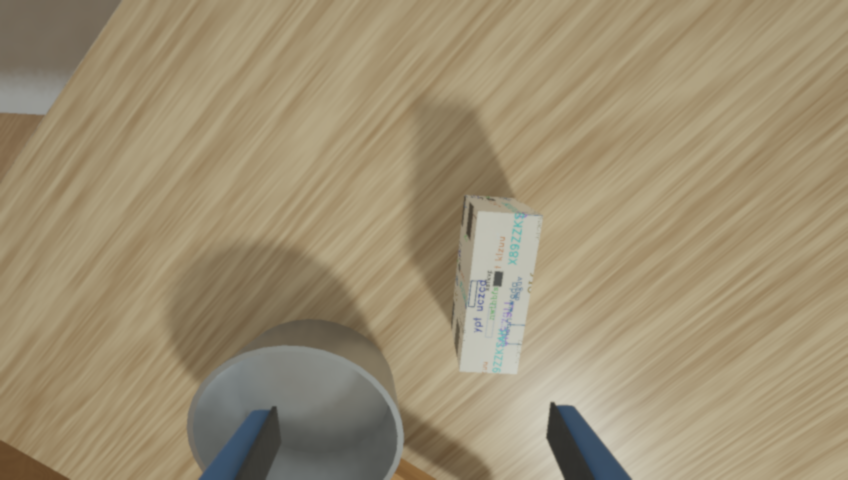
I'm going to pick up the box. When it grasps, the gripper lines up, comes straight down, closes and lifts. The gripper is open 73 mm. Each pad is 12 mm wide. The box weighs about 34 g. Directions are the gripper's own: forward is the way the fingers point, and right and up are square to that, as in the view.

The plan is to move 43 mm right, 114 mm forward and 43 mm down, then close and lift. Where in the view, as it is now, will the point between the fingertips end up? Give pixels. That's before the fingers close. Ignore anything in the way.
(485, 336)

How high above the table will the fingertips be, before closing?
22 mm

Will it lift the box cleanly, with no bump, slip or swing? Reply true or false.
true

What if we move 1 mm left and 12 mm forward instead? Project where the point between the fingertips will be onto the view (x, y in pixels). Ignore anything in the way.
(412, 391)

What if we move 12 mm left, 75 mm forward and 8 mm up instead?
(389, 286)
